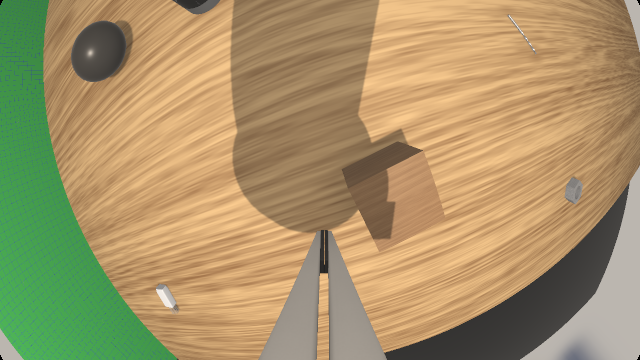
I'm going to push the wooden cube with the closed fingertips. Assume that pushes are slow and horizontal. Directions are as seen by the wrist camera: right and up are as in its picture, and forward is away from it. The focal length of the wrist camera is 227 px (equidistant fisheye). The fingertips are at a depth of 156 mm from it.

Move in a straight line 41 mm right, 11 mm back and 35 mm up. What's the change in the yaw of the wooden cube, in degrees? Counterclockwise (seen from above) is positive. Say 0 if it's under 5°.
-32

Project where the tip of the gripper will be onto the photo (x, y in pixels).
[387, 186]

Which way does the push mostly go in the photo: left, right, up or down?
right

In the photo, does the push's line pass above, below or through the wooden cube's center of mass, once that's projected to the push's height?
Above it

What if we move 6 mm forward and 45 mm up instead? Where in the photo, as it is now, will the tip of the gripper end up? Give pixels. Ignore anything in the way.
[324, 171]

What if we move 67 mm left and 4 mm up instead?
[232, 227]
